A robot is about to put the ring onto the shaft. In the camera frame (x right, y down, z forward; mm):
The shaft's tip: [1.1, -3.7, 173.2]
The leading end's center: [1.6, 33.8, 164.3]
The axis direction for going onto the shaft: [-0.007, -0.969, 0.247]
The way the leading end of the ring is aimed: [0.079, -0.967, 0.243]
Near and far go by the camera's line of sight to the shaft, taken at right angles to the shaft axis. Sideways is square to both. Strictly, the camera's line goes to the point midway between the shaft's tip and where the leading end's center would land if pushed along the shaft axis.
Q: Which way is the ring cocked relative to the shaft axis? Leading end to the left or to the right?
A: right

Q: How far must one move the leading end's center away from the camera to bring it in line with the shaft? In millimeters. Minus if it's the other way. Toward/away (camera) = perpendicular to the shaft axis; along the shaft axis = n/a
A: -1

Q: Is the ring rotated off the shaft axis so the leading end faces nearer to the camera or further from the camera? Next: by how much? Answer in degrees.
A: 0°
